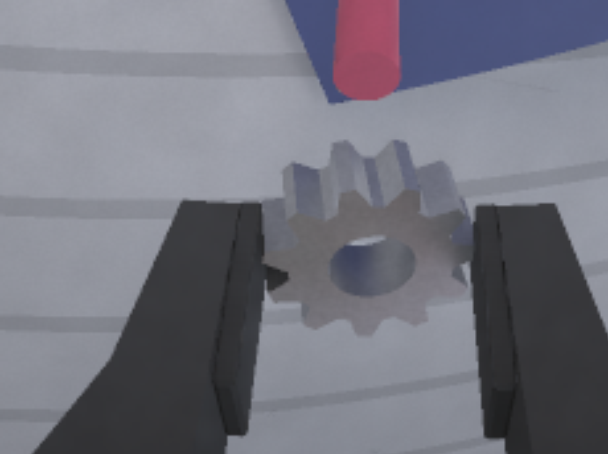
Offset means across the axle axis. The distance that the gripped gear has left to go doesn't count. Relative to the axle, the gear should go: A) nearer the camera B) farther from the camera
B
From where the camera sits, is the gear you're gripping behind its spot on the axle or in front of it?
In front
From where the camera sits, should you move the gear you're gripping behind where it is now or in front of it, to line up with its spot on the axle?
Behind
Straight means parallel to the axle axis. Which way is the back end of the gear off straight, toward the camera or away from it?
Toward the camera, by 8°.
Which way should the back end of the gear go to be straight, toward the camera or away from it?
Away from the camera, by 8°.
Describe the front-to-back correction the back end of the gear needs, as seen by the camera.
Leaning away from the camera
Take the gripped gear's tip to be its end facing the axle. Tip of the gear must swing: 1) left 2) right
2
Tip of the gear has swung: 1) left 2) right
1
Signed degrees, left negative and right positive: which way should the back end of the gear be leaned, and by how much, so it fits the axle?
-8°
